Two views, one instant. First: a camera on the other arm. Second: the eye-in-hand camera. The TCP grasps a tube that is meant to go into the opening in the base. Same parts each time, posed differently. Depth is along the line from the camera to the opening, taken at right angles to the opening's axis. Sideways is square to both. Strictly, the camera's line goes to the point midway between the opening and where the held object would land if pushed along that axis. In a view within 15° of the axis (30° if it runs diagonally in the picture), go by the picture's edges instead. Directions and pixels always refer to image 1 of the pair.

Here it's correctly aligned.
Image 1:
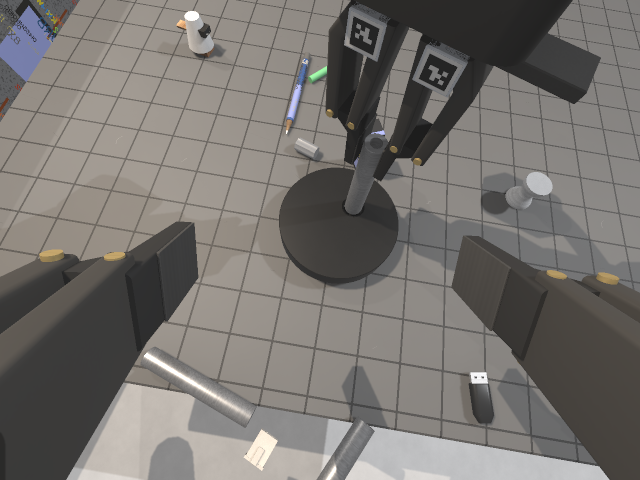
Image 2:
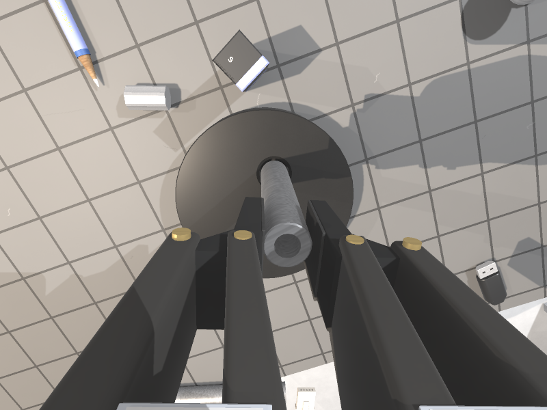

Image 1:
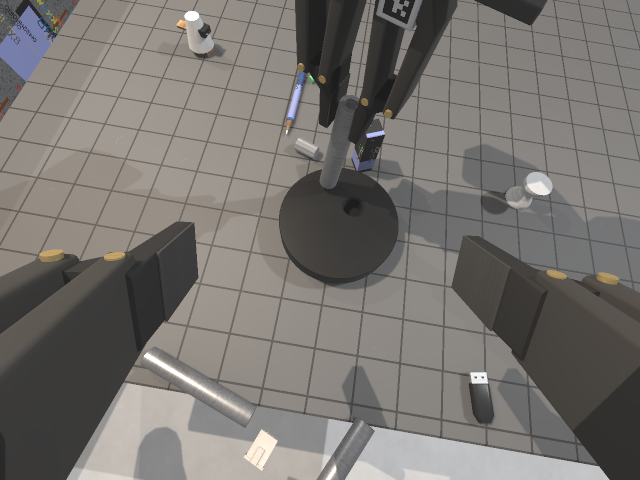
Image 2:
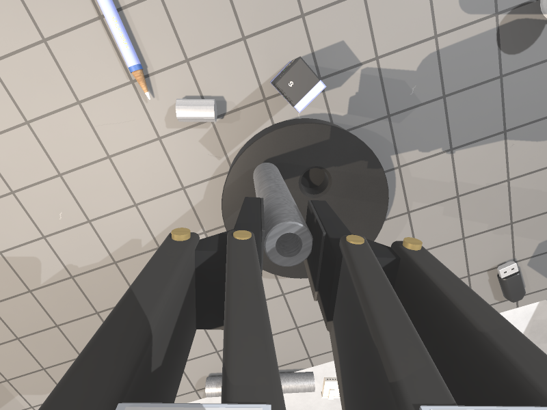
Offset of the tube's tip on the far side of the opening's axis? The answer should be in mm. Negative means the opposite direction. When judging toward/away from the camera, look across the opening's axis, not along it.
15
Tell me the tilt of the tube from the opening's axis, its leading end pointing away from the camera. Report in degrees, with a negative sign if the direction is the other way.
-2
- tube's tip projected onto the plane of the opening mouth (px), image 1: (327, 185)
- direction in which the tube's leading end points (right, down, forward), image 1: [-0.13, 0.36, 0.92]

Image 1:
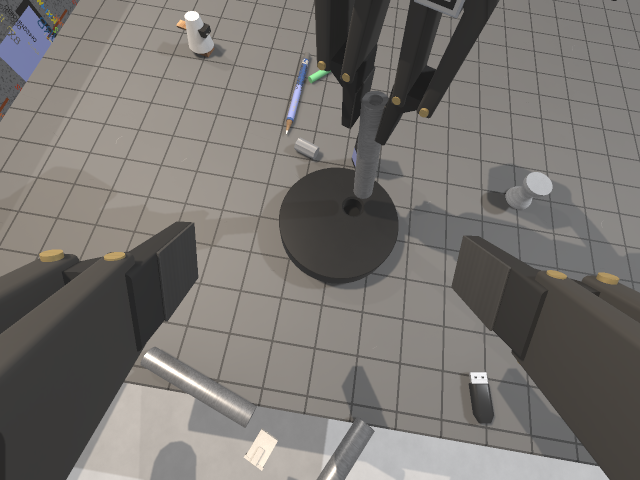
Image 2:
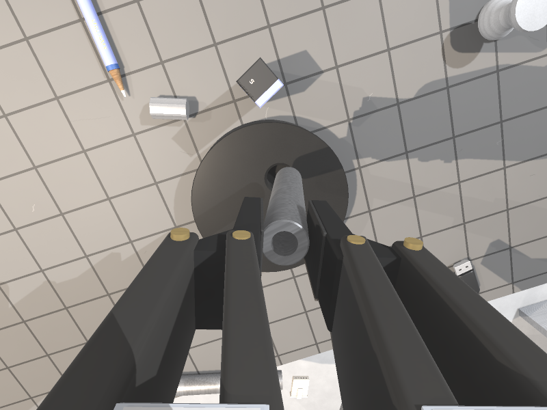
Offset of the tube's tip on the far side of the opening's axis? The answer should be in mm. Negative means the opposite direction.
5
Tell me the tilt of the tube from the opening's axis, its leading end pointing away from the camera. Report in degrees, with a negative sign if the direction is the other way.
-3
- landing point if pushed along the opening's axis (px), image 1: (358, 203)
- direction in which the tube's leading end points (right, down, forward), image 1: [0.05, 0.43, 0.90]

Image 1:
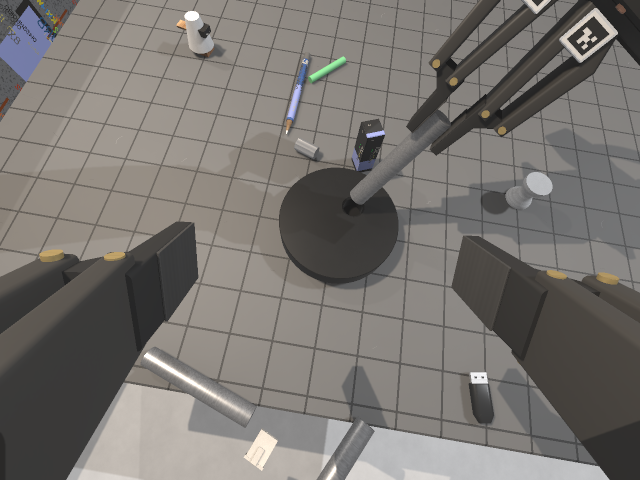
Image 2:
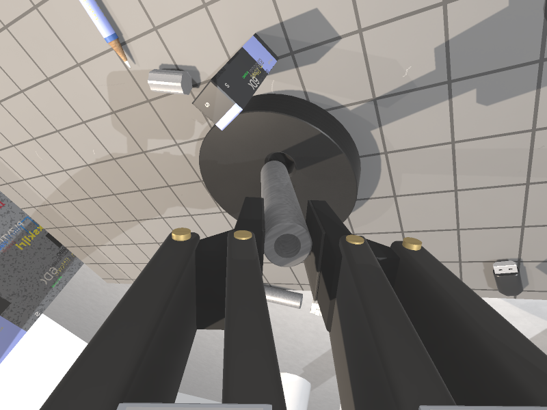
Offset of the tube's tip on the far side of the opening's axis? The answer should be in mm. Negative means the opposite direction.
4
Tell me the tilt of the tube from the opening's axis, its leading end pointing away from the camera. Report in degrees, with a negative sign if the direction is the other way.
-24
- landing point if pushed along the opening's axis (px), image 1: (354, 203)
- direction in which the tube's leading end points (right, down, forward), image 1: [-0.53, 0.48, 0.70]
